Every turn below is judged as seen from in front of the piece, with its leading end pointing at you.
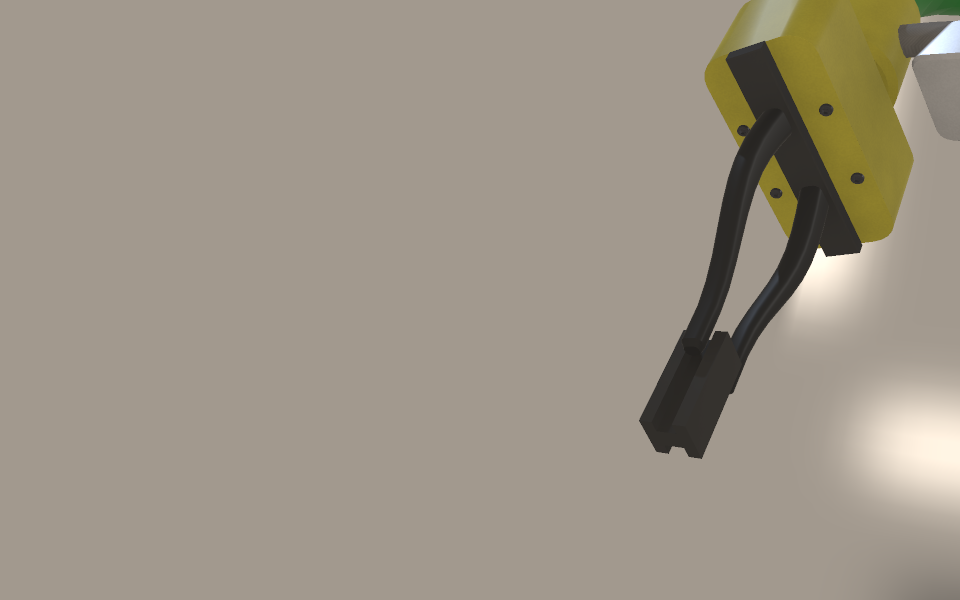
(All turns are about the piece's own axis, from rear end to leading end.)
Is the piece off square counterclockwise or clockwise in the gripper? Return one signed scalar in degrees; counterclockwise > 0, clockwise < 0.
-7.0
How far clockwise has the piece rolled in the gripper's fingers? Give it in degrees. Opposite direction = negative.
7.0
